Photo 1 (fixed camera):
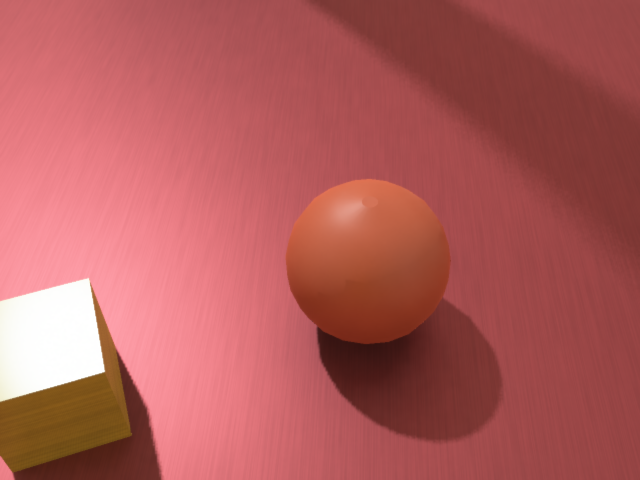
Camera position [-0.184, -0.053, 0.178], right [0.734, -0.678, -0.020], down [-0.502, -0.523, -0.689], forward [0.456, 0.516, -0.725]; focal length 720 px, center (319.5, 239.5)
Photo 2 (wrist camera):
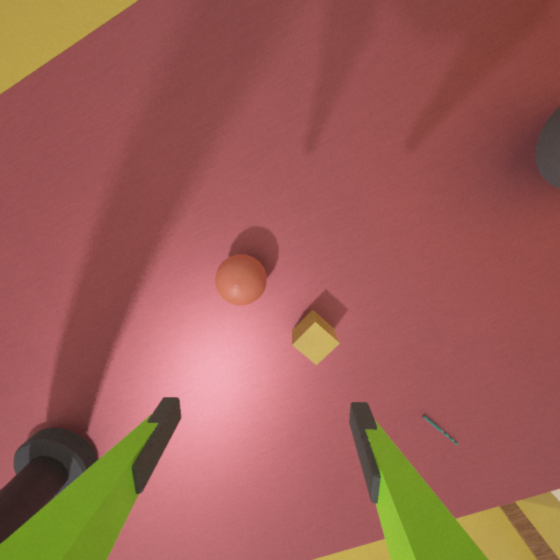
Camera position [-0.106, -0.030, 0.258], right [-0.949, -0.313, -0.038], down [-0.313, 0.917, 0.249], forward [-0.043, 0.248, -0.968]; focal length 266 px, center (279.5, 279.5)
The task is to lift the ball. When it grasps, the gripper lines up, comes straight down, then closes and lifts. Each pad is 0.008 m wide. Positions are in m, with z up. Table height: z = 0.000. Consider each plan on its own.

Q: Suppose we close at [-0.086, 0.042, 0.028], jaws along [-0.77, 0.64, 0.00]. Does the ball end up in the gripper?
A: Yes

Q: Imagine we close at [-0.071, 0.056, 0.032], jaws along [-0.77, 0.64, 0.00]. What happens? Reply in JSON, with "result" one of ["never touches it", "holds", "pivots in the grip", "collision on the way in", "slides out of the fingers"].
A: {"result": "slides out of the fingers"}

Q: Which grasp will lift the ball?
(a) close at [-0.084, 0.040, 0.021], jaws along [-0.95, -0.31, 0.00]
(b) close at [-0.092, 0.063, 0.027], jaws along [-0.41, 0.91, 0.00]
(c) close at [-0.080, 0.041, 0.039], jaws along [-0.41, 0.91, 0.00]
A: (a)
